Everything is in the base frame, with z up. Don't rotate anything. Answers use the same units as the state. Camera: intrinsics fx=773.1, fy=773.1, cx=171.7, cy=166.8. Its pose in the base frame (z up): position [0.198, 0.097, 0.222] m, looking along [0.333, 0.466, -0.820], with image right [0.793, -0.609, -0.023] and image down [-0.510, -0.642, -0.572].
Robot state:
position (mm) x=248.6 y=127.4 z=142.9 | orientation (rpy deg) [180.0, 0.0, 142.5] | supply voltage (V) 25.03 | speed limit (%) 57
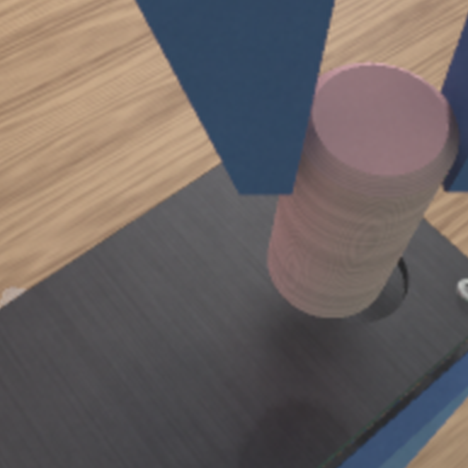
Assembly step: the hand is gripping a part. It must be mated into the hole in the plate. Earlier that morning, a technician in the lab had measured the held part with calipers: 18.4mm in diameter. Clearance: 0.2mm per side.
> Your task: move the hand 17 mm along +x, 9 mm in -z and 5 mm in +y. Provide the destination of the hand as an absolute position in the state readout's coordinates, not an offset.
x=265.6 y=132.4 z=133.9
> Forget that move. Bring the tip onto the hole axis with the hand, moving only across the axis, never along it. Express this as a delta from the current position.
x=8.2 y=-0.7 z=0.0
